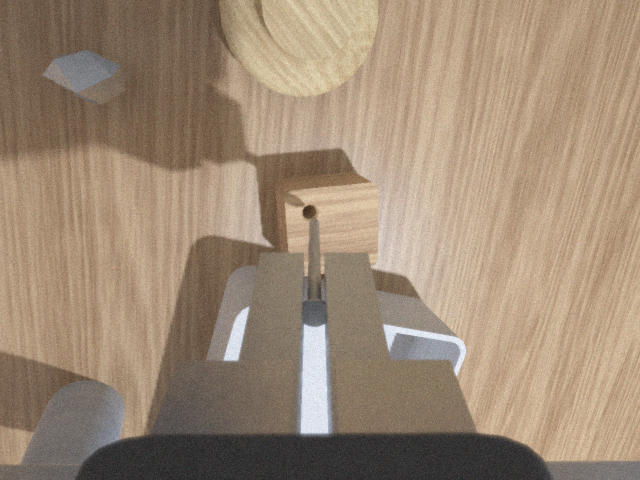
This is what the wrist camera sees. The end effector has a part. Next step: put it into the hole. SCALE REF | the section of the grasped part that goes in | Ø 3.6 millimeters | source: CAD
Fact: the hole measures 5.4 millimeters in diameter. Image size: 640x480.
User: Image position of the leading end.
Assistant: [314, 217]
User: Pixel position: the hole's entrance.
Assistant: [309, 212]
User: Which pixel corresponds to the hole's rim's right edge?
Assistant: [317, 212]
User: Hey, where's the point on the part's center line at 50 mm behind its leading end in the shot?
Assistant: [314, 296]
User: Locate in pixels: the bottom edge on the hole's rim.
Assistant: [309, 219]
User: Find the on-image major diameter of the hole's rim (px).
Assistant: 15 px
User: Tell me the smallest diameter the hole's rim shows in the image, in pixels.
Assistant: 14 px
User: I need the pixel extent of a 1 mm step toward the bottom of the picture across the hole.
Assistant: 2.6
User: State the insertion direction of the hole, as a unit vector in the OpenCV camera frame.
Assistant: [-0.25, -0.32, 0.92]
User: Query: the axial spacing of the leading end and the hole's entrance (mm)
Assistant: 6 mm
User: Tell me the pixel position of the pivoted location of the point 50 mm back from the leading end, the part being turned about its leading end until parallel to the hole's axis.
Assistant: [359, 270]
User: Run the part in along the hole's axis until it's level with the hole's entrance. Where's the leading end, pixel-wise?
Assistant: [310, 212]
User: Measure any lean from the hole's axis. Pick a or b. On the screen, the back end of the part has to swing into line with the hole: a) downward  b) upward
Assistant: b
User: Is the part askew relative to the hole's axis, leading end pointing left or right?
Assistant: Right
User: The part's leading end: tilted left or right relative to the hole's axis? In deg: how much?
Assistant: Right, 13°
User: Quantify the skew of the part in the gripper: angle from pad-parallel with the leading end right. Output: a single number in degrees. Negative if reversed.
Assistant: 0
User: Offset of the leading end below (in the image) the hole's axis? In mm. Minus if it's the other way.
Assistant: 0
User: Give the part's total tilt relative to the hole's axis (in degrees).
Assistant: 16°
